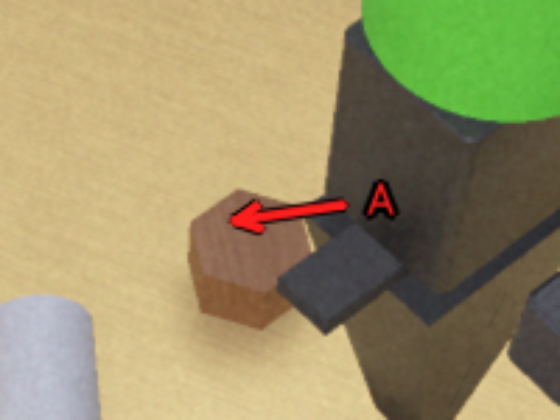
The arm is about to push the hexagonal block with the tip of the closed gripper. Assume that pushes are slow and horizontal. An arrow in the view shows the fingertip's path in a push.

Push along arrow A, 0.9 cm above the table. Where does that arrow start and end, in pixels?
From (342, 204) to (236, 220)

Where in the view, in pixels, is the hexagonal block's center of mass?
(249, 259)

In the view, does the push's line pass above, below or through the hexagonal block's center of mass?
Above it

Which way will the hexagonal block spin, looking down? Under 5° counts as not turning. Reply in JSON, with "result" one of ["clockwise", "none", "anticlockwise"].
{"result": "anticlockwise"}
